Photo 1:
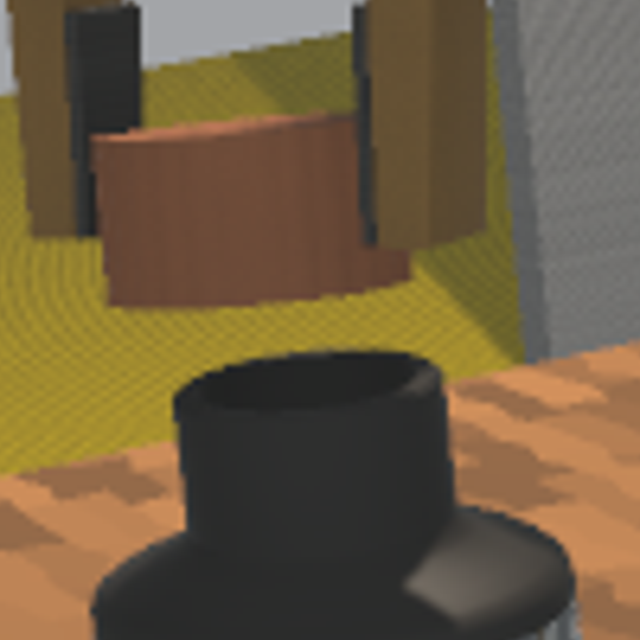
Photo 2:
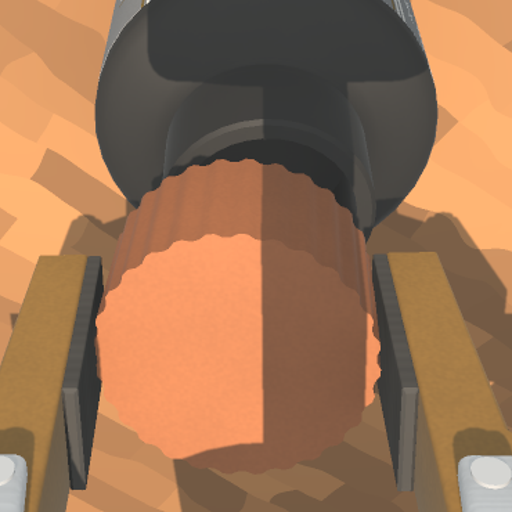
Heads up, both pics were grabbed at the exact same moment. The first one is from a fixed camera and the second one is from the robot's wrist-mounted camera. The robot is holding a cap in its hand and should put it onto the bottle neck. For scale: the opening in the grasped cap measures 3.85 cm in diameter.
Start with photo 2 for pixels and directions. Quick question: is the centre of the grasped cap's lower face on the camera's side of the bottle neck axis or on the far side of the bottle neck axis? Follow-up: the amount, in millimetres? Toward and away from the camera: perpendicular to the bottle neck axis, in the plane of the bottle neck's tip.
Far side, 2.2 mm

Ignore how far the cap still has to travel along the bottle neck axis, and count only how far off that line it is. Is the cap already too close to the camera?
No

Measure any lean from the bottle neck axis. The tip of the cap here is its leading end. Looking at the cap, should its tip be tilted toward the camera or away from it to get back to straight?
toward

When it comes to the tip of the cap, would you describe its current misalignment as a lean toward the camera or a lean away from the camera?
Away

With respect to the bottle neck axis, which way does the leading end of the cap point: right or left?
Right

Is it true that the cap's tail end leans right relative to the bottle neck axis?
No
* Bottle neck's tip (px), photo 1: [306, 381]
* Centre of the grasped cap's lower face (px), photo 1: [259, 290]
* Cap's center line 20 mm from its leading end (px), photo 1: [246, 148]
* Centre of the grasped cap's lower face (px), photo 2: [241, 273]
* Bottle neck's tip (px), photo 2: [267, 213]
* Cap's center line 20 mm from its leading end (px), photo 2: [235, 346]
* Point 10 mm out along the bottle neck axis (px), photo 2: [268, 248]
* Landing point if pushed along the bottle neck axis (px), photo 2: [241, 223]
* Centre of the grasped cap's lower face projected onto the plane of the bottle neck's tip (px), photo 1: [270, 384]
